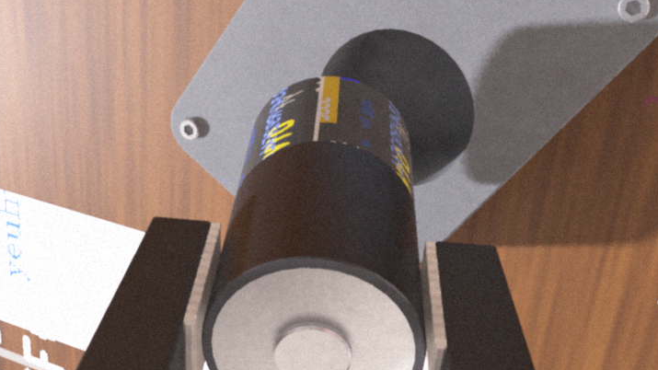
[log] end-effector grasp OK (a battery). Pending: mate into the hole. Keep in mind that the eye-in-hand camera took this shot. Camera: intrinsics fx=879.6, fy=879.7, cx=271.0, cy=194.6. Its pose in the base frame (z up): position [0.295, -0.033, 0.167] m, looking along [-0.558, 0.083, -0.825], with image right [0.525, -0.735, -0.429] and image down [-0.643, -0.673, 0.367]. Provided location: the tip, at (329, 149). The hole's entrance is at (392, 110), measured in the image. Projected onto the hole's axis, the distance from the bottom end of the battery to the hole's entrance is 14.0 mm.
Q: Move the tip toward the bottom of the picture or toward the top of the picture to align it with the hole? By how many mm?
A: 3.2 mm up
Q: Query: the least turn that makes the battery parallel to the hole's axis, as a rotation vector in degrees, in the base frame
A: [-20, -6, 0]
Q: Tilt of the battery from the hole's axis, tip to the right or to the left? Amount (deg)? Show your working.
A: Tip at (329, 149)
50 mm back along its center line: (312, 351)
If it were straight, that would be at (169, 287)
The difference has a component of 133.7 px to the right
At about 7.92 px/mm, that's 133.7 / 7.92 = 16.9 mm
Its back end leans asin(16.9 / 50) = 20° that way, so its tip points to the left
Answer: 20° left
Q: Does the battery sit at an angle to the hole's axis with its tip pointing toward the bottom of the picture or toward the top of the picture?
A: up
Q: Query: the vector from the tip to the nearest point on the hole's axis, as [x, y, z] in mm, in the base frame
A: [6.1, -3.0, 0.0]
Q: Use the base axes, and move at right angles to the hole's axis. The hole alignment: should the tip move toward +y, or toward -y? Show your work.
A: Move to the right ≈ 6.0 mm, along [0.58, -0.81, 0.00]
Move toward the bottom of the picture ≈ -3.2 mm, along [-0.81, -0.58, 0.00]
y: 6.0 × -0.81 + -3.2 × -0.58 = -3.0 mm
Answer: -y
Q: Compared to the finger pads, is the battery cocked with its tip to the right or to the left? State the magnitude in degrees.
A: 0°
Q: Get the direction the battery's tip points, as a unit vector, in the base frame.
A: [-0.10, 0.34, -0.93]
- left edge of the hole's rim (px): (316, 99)
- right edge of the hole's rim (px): (473, 122)
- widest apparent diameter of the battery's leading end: 158 px
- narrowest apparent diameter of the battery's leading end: 140 px
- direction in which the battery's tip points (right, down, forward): [0.10, -0.51, 0.85]
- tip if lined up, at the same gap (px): (364, 135)
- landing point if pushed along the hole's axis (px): (359, 123)
